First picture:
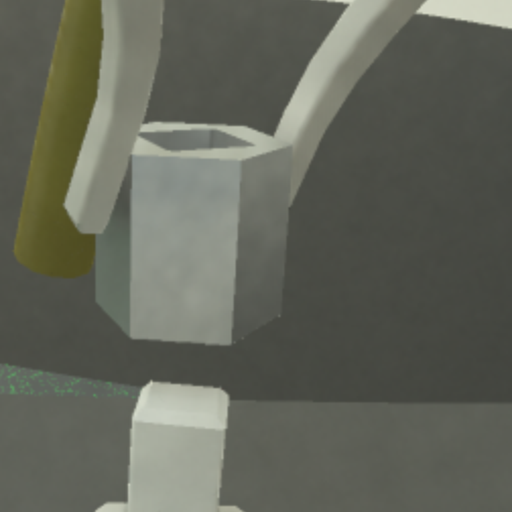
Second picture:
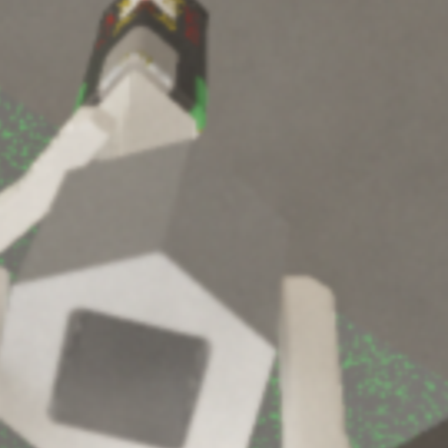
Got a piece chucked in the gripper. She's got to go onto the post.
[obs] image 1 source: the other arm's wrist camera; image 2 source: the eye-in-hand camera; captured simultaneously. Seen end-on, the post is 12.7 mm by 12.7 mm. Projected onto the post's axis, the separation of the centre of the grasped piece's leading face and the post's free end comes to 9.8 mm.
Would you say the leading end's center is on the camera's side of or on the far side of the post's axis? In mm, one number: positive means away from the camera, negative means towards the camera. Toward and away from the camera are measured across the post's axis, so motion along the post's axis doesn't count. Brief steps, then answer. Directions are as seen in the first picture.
The first picture: leading end at x=187, y=309, post at x=183, y=397
The second picture: leading end at x=163, y=251, post at x=112, y=280
Let g be the gap along the axis, d the offset away from the first picture's camera, and s the offset to the right in the first picture
s ≈ -0.3 mm
In the first picture it looks 12.9 mm out along the axis: 0.92 g + 0.38 d = 12.9
In the second picture it looks -3.8 mm out along the axis: 0.43 g - 0.78 d + 0.45 s = -3.8
Solving: g = 9.8 mm, d = 10.1 mm
Answer: 10.1
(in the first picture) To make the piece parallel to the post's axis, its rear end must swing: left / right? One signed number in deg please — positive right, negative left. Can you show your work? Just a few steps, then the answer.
Leading end at x=187, y=309
20 mm back along its center line: x=192, y=176
If it were straight, that would be at x=196, y=174
The difference has a component of 4.2 px left
At about 7.15 px/mm, that's 4.2 / 7.15 = 0.6 mm
Its rear end leans asin(0.6 / 20) = 2° that way, so its leading end points right
Answer: 2
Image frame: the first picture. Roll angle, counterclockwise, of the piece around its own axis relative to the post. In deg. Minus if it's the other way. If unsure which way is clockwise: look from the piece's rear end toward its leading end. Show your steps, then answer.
Across its leading end, its midline runs from x=112, y=320 to x=257, y=299
Matched to the post, that would run from x=108, y=304 to x=268, y=315
So it's rolled about 30° counterclockwise
Answer: 30
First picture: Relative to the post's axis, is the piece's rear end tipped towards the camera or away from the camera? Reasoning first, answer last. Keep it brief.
If it were straight, the piece would be seen about 73° from end-on
It's seen about 68° from end-on
Its rear end leans 73 - 68 = 5° towards the camera, so its leading end points away from the camera
Answer: Towards
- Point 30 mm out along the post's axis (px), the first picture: x=198, y=182
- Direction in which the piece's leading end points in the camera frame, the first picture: [-0.01, 0.91, 0.40]
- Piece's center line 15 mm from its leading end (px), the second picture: x=144, y=324
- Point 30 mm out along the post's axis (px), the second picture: x=89, y=414
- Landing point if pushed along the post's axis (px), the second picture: x=166, y=215
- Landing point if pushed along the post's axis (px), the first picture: x=183, y=371
